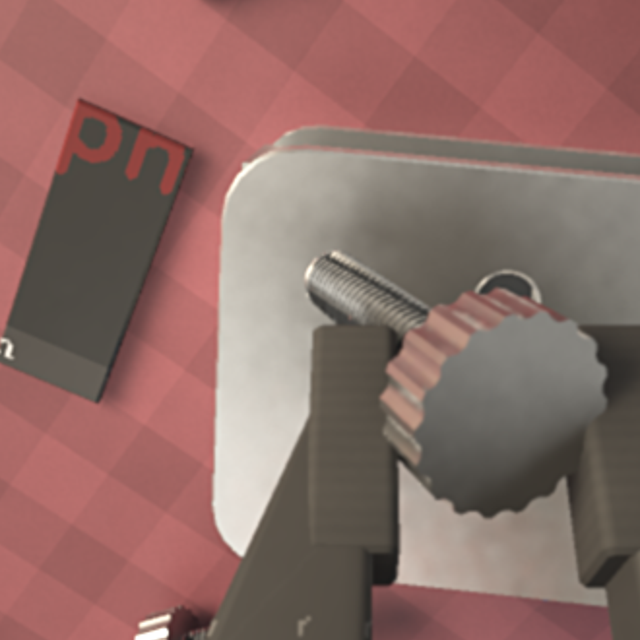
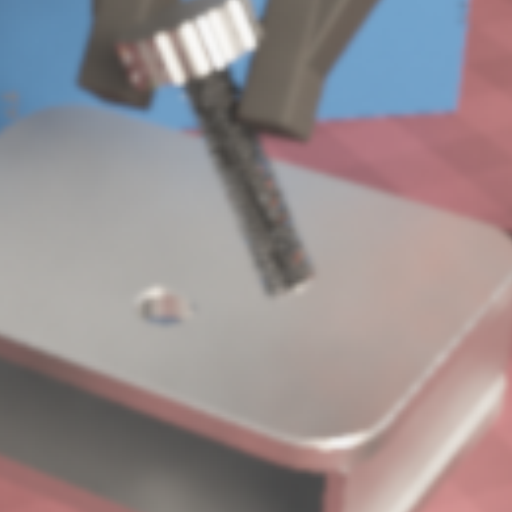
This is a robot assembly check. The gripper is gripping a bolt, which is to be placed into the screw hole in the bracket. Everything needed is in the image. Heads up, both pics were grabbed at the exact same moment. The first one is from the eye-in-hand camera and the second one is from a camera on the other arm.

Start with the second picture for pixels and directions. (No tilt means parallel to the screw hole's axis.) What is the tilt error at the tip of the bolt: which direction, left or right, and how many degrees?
Right, 24°

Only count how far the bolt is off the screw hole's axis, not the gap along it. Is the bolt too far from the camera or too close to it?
Too close to the camera, by 17.1 mm.

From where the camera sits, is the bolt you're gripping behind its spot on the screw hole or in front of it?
In front

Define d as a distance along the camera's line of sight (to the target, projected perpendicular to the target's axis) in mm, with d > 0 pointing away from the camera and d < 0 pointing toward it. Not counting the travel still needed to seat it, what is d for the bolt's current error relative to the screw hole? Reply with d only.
-17.1

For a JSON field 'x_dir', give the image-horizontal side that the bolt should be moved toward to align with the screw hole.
left

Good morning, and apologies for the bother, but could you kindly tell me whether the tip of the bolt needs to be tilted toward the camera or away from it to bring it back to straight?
Away
